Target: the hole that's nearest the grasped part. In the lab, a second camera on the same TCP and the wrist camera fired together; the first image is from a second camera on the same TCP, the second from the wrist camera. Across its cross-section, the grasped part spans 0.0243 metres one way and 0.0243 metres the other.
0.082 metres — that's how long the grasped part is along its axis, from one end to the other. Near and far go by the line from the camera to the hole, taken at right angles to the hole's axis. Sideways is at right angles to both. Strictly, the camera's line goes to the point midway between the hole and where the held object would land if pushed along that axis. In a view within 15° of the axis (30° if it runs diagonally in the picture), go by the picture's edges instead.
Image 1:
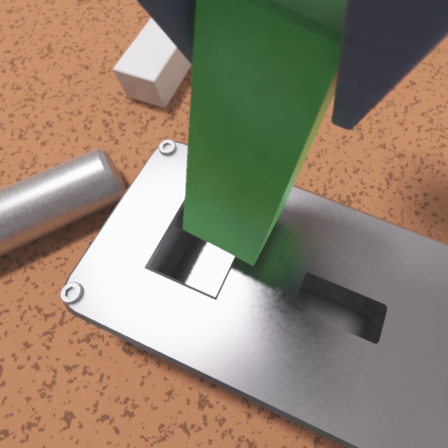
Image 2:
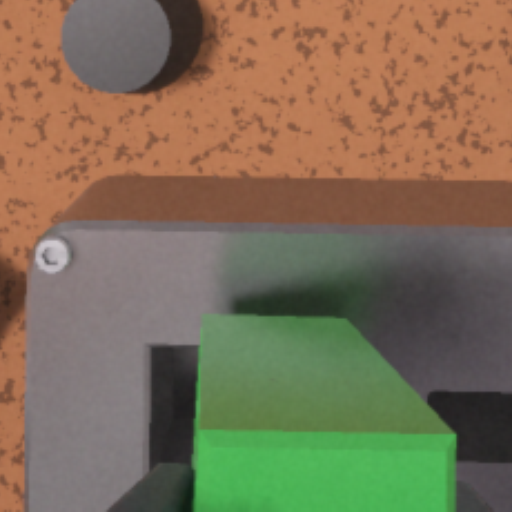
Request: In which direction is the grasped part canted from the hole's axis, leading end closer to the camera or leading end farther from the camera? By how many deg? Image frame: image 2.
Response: farther, 15 degrees

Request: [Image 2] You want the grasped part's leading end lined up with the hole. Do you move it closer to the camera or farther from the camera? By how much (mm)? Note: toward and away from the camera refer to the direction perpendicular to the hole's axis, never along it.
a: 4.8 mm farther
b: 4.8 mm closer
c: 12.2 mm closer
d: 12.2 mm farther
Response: d

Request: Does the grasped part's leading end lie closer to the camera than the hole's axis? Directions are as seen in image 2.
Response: yes

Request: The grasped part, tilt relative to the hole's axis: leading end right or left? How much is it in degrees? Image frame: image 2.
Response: left, 5 degrees

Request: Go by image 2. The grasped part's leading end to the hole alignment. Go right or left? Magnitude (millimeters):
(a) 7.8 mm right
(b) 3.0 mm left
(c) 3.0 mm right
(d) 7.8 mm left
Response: d

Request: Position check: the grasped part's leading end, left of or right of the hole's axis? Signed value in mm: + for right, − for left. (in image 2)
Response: 7.8

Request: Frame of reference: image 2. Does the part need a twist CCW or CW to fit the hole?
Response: It needs a 2° twist CCW.

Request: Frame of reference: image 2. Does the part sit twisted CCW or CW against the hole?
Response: It sits twisted 2° CW.
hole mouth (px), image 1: (199, 246)
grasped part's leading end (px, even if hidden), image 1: (235, 218)
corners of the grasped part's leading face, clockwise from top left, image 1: (222, 180), (279, 208), (250, 262), (188, 229)
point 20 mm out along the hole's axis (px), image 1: (187, 227)
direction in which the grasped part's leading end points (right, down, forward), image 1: [-0.24, 0.61, 0.75]
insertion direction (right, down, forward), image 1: [-0.04, 0.49, 0.87]
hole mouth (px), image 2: (218, 421)
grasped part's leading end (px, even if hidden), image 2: (270, 392)
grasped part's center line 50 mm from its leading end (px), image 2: (295, 479)
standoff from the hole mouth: 11.6 mm
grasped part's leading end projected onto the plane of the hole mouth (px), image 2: (274, 363)
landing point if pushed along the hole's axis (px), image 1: (238, 229)
